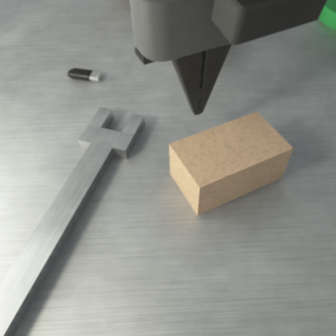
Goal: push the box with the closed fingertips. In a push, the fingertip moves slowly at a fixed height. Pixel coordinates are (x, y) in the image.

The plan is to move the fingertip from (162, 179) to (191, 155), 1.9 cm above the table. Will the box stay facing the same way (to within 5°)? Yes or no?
No
